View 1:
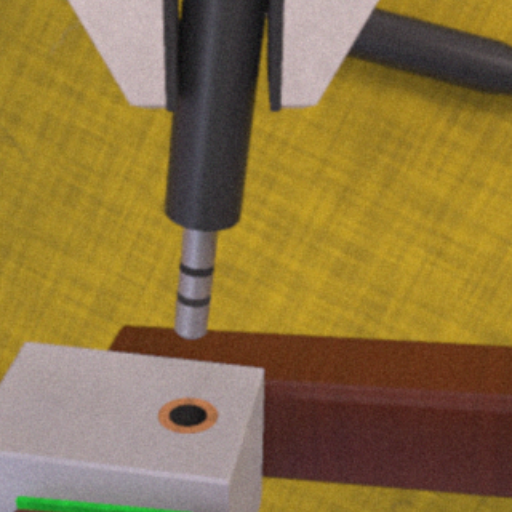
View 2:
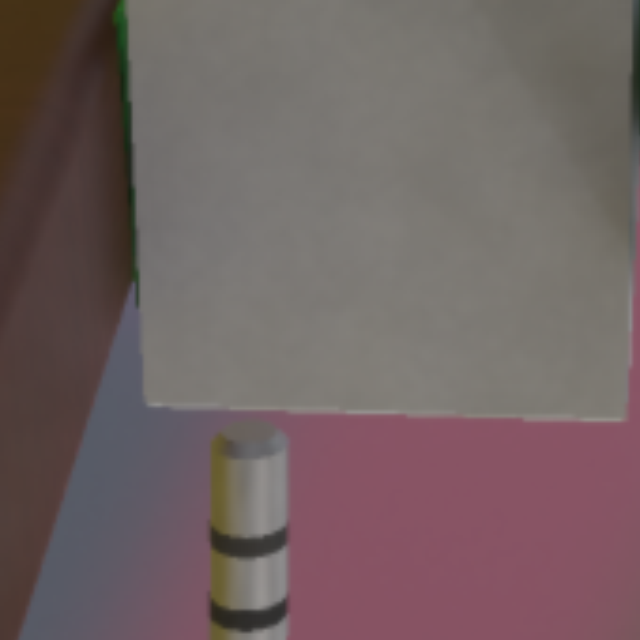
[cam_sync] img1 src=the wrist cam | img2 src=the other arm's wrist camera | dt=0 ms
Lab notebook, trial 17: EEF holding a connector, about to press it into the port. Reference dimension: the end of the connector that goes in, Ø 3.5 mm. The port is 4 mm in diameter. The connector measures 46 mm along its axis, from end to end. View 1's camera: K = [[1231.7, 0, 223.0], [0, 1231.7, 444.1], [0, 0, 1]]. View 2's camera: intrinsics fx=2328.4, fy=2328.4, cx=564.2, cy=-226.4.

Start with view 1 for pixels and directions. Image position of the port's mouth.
(188, 415)
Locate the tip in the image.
(190, 332)
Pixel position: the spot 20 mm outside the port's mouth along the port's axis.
(184, 242)
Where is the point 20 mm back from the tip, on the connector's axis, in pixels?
(208, 156)
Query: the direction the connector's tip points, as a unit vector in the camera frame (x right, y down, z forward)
[-0.10, 0.78, 0.61]
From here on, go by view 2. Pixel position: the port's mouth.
(409, 346)
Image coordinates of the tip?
(249, 431)
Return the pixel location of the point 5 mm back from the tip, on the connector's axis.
(249, 535)
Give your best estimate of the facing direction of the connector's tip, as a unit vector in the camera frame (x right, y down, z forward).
[0.03, -0.99, -0.15]
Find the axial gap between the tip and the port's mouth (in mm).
5.2
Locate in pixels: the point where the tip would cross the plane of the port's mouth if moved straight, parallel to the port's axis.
(246, 326)
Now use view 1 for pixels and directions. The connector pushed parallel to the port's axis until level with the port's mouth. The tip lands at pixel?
(190, 373)
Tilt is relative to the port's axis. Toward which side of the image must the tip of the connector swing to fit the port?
Right
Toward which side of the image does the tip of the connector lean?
Left
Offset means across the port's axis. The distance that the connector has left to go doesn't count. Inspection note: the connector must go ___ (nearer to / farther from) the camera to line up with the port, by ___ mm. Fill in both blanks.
Nearer to, 7.5 mm
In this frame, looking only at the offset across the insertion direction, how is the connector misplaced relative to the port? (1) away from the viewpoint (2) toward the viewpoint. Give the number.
1
